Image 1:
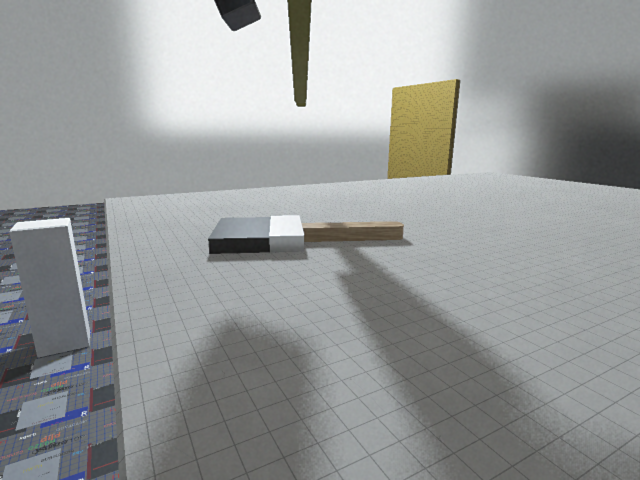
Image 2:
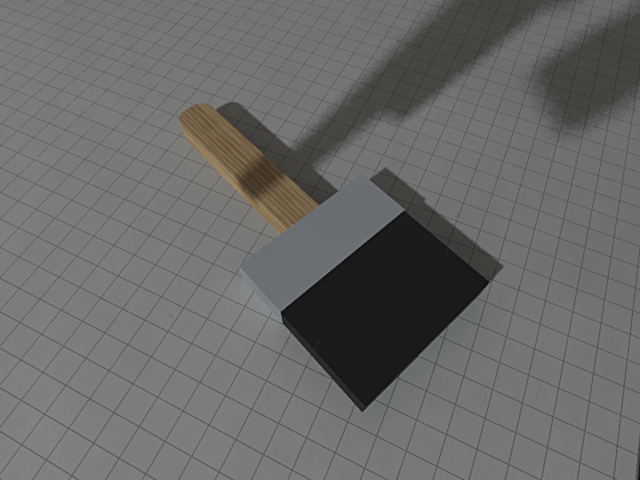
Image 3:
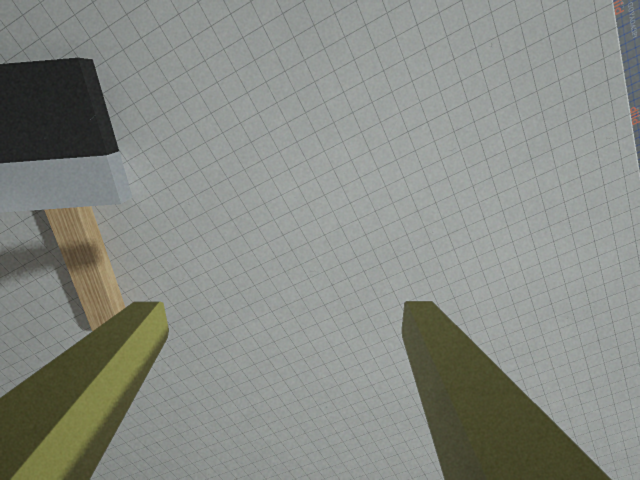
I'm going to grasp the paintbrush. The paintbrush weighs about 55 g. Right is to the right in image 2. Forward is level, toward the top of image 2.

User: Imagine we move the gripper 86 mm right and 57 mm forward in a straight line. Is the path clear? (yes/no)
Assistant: yes
